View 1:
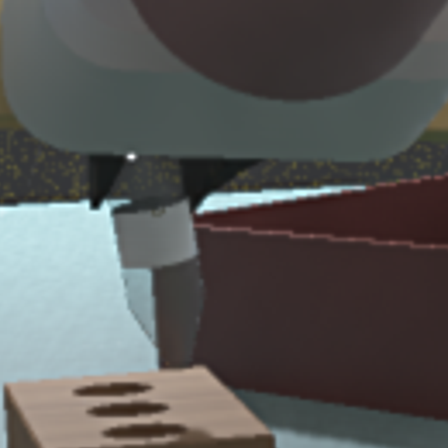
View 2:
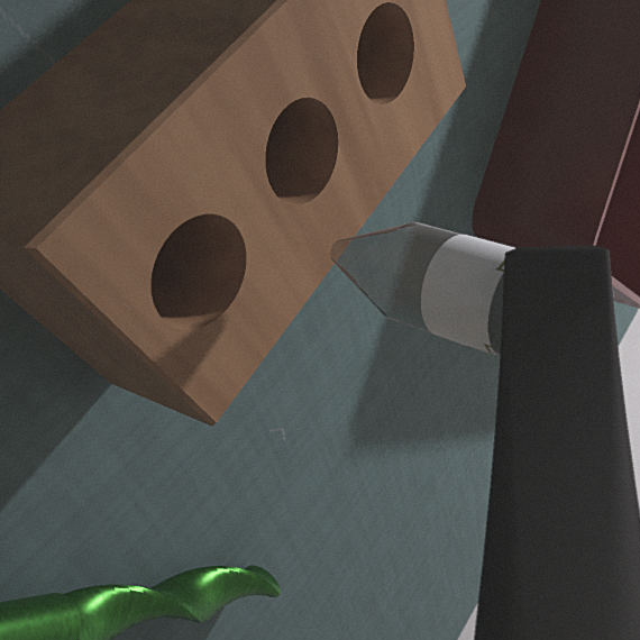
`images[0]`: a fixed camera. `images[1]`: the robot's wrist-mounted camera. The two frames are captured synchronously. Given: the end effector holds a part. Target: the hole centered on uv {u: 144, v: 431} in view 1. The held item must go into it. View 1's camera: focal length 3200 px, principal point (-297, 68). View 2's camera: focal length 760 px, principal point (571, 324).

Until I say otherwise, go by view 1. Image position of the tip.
(179, 368)
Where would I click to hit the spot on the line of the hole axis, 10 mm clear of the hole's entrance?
(140, 380)
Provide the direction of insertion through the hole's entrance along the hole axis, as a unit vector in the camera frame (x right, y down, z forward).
[0.08, 1.00, 0.06]
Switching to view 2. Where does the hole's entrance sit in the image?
(202, 272)
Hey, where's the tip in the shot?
(339, 251)
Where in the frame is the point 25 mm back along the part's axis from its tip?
(468, 290)
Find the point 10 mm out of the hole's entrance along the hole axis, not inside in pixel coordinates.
(258, 292)
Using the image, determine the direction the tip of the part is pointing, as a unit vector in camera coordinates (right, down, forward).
[-0.88, -0.27, 0.40]
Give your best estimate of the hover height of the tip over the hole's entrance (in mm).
9.2 mm
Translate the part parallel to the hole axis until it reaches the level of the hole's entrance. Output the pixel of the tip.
(292, 236)
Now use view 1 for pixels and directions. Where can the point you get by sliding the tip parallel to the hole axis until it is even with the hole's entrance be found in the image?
(182, 413)
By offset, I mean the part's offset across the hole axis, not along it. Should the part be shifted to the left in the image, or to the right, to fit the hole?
It should be shifted to the left.
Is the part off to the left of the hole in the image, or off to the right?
It's off to the right.
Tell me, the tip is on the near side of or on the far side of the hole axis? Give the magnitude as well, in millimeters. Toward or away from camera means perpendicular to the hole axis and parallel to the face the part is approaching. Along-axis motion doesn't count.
Far side, 17.0 mm
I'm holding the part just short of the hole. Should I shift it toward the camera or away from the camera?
I should shift it toward the camera.
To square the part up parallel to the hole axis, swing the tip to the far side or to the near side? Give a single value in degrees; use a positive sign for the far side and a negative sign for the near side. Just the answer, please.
-4
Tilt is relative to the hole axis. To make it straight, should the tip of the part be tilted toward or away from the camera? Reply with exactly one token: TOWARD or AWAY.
TOWARD
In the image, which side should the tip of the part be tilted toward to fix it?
Left
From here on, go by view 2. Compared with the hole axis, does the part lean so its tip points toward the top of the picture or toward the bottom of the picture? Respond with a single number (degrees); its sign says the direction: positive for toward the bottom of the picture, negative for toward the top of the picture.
1
